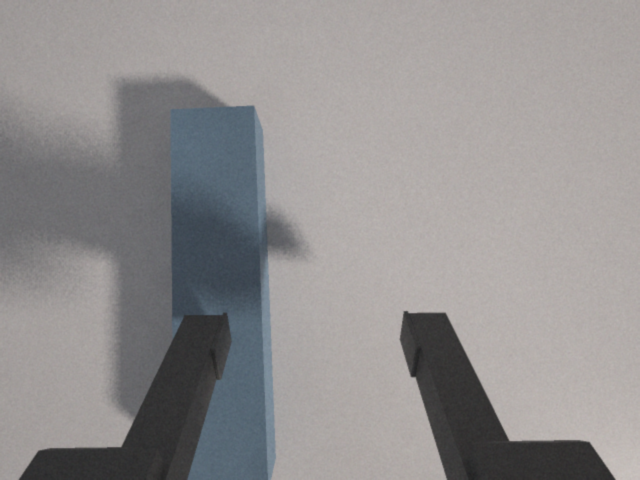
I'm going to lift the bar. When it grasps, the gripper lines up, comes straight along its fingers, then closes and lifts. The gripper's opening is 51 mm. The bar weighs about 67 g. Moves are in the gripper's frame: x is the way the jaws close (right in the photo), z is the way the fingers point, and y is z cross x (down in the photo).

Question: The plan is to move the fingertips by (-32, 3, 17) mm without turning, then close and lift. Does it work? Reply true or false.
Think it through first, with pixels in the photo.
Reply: Open fingertips: (146, 300) and (295, 298)
Their height above the table: 14 mm
Way in: clear.
The fingers overlap it by 12 mm from their tips.
Width at the pads: 28 mm
Once gripped, the pads press on it head-on.
Weight: about 67 g
Center of mass: (224, 288)
The pads can hold that.
Answer: true

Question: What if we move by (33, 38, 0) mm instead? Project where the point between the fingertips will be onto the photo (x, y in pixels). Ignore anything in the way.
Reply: (410, 407)

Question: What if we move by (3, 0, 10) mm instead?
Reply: (323, 304)
